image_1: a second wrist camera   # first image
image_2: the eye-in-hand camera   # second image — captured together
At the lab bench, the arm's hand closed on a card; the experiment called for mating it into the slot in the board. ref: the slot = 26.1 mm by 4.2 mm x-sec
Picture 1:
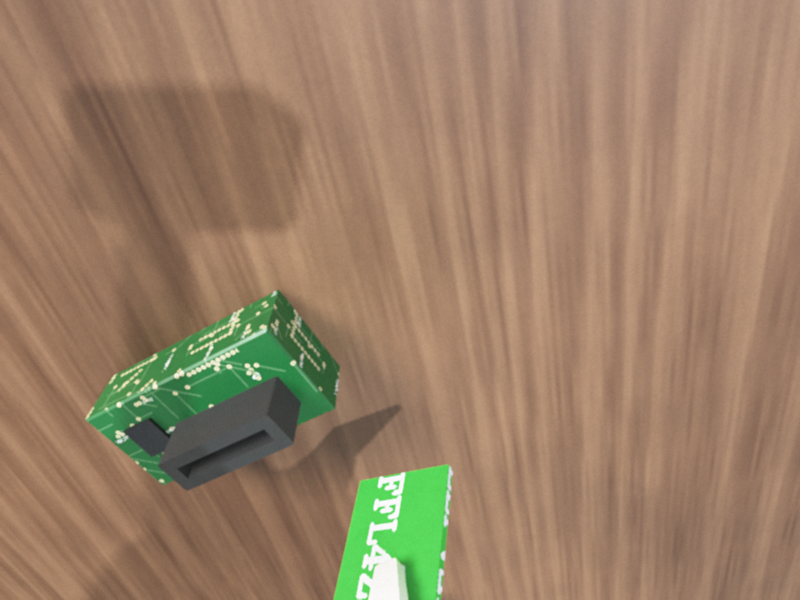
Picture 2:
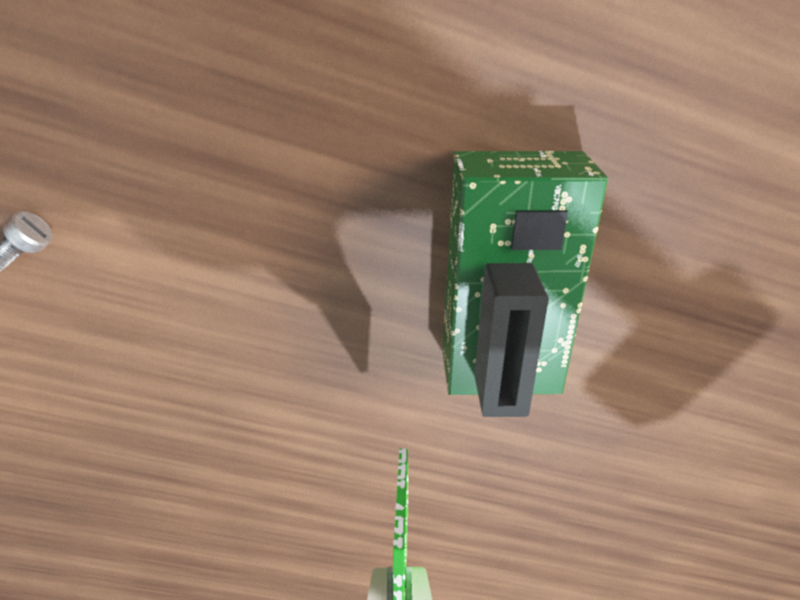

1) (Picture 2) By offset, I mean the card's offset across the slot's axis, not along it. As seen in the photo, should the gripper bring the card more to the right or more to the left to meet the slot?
It should bring it more to the right.
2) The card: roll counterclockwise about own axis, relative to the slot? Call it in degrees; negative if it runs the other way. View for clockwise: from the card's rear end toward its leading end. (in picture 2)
0.0
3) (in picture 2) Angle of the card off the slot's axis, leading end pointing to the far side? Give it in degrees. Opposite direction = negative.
13.1
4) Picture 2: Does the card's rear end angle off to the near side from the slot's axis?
yes
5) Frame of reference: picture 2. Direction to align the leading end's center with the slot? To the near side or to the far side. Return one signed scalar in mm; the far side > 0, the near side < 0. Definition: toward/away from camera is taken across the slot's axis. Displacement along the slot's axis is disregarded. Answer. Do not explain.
-31.9
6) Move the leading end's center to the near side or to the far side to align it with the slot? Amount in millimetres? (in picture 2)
near side, 31.9 mm
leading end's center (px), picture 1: [405, 474]
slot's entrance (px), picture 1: [225, 454]
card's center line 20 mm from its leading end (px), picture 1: [391, 558]
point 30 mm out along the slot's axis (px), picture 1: [187, 573]
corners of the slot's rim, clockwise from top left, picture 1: [176, 468], [264, 429], [274, 440], [188, 478]
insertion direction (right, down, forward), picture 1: [-0.02, -0.53, 0.85]
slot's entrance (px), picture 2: [513, 360]
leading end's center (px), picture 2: [403, 490]
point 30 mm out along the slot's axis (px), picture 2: [546, 470]
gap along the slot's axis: 4.4 mm
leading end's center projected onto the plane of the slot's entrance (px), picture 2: [402, 476]
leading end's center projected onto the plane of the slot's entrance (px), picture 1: [404, 460]
